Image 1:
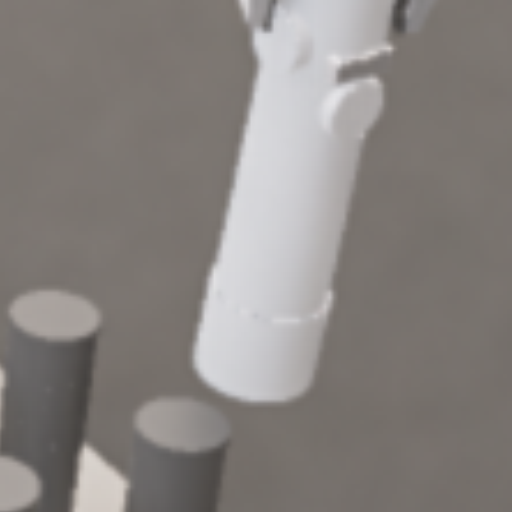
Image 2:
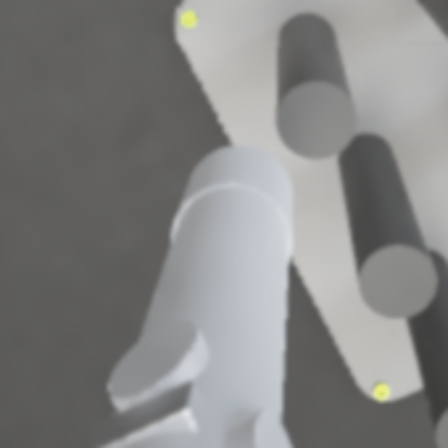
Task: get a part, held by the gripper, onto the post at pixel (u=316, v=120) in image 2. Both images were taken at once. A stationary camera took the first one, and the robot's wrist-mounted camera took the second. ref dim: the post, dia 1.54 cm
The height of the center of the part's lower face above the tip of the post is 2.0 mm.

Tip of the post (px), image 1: [182, 424]
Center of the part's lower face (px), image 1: [253, 367]
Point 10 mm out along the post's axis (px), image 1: [190, 373]
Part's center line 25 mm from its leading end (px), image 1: [280, 243]
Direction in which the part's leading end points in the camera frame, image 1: [-0.11, 0.78, 0.62]
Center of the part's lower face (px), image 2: [239, 196]
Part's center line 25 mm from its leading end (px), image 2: [226, 272]
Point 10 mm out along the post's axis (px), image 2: [319, 144]
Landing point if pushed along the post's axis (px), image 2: [240, 191]
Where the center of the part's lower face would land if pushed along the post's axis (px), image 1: [251, 377]

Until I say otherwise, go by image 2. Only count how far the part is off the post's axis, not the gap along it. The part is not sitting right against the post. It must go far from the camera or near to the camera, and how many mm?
Near to the camera, by 14.1 mm.

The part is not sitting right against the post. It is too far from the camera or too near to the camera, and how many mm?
Too far from the camera, by 14.1 mm.

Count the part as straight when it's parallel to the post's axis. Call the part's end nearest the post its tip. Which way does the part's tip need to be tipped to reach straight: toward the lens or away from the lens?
Toward the lens, by 4°.

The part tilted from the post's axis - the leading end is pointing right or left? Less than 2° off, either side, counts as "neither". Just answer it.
neither

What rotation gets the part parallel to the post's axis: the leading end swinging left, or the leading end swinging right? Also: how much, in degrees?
1° left

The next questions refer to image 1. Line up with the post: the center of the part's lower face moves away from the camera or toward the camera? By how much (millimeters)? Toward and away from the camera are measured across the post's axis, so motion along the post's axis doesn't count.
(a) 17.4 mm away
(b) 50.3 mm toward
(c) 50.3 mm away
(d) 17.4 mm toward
d

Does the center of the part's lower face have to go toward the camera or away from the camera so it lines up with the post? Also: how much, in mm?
17.4 mm toward

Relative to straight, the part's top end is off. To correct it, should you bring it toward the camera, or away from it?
away

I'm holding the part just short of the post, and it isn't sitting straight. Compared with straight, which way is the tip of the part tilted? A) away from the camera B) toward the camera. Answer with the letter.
A
